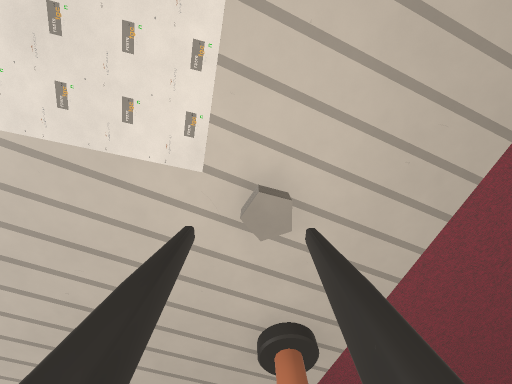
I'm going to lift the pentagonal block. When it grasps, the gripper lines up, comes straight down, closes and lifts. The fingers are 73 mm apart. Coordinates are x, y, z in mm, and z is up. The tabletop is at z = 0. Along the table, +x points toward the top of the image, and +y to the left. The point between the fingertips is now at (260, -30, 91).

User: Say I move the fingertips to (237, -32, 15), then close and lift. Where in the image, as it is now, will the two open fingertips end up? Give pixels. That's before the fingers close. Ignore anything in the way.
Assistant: (219, 214) and (287, 215)

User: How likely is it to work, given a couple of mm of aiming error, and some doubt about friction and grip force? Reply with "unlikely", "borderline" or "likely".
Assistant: unlikely

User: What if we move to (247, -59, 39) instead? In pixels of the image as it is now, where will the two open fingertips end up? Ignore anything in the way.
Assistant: (243, 215) and (320, 217)

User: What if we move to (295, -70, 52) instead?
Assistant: (255, 168) and (346, 170)

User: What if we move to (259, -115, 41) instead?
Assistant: (303, 203) and (382, 205)

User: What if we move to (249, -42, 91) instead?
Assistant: (214, 247) and (322, 248)

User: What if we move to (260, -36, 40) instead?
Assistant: (217, 202) and (297, 204)

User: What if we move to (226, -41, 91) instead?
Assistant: (214, 274) and (316, 275)

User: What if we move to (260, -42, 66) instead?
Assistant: (219, 215) and (312, 217)

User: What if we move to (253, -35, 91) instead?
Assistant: (203, 241) and (312, 243)
